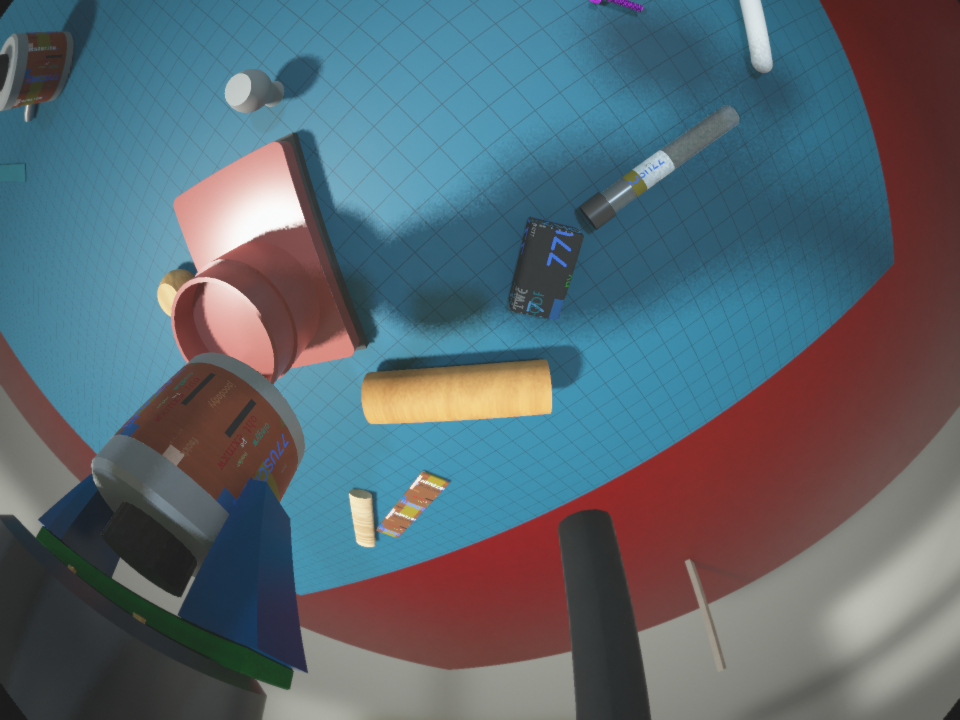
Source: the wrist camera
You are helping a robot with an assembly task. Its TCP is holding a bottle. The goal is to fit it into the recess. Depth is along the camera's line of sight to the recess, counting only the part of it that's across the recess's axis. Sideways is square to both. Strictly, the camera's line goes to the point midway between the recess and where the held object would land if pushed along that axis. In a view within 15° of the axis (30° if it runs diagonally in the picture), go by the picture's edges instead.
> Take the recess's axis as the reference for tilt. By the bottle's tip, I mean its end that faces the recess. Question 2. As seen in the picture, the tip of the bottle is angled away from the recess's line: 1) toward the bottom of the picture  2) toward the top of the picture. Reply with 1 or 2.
1
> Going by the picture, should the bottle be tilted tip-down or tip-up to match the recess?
tip-up
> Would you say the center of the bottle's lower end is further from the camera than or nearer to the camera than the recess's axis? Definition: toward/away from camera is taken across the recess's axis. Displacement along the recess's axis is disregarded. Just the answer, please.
nearer
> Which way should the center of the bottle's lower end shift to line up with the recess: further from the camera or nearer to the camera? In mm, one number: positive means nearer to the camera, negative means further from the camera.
-12.0
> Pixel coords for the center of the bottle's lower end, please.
(241, 416)
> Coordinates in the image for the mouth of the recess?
(220, 343)
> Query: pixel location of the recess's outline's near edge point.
(249, 306)
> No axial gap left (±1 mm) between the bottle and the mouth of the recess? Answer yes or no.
no
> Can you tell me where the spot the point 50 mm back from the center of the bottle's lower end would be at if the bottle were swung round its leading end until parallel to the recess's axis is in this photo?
(175, 524)
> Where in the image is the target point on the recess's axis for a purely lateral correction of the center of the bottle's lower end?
(182, 382)
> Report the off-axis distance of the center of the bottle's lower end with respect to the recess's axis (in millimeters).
28.8 mm
